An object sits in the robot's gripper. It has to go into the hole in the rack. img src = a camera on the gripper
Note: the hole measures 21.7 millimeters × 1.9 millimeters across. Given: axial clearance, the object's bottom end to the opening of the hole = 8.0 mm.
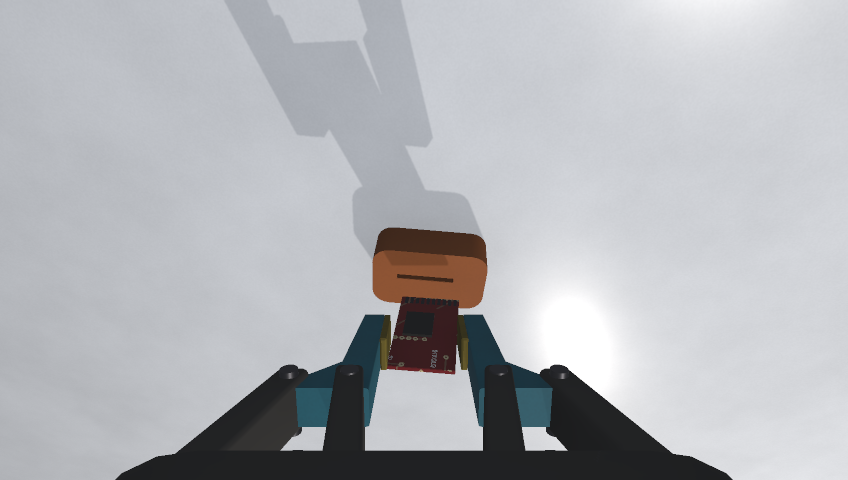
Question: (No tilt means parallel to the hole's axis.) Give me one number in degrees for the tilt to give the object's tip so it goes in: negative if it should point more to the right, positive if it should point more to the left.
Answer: +3°
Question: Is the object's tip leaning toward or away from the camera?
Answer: It's leaning away from the camera.
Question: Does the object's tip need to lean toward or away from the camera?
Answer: It needs to lean toward the camera.
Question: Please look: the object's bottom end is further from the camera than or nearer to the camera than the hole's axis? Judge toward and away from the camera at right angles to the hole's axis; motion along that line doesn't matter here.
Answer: Further
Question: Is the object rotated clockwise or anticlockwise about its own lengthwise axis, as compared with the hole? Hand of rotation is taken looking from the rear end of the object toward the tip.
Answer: Anticlockwise
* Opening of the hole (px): (424, 278)
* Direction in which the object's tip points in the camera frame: [0.10, -0.50, 0.86]
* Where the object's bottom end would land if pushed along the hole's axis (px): (431, 284)
